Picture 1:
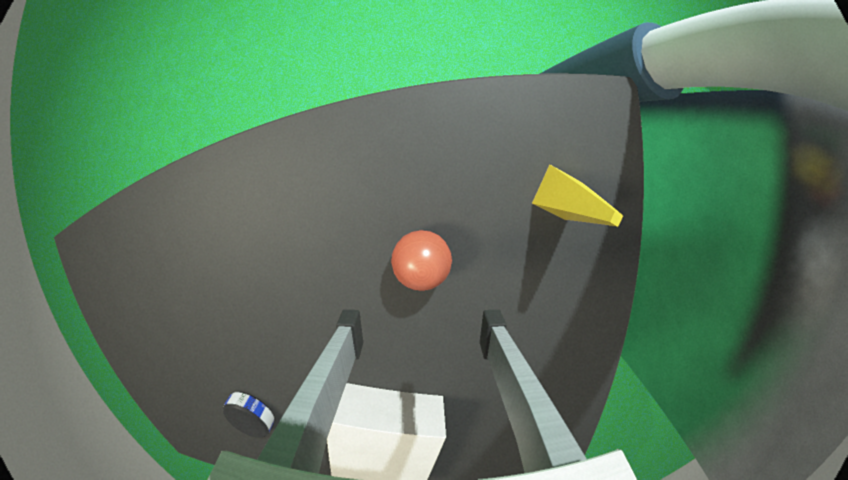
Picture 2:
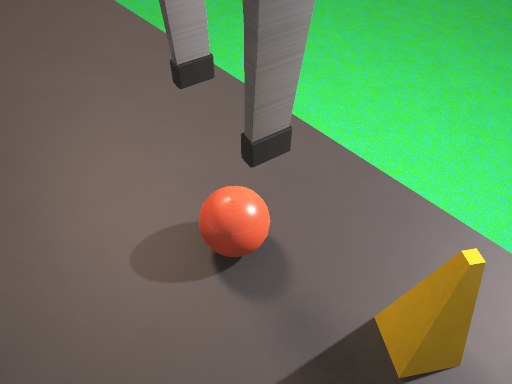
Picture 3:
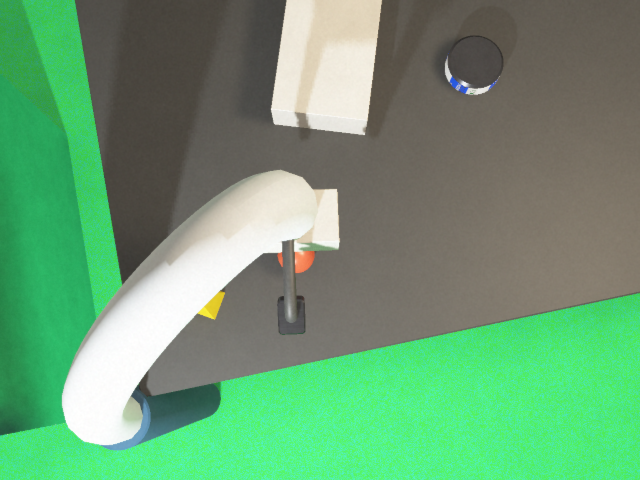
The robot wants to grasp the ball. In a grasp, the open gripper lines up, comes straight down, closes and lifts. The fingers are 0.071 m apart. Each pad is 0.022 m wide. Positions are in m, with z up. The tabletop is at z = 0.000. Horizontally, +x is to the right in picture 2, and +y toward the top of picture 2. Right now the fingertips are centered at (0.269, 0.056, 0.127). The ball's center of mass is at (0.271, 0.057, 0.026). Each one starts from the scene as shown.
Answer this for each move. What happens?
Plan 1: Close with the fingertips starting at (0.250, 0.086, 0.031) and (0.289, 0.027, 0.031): It's held firmly, and lifts cleanly.
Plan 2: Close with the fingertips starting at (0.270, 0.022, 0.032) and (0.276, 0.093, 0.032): It's held firmly, and lifts cleanly.
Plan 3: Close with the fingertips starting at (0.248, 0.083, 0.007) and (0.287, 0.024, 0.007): It's held firmly, and lifts cleanly.
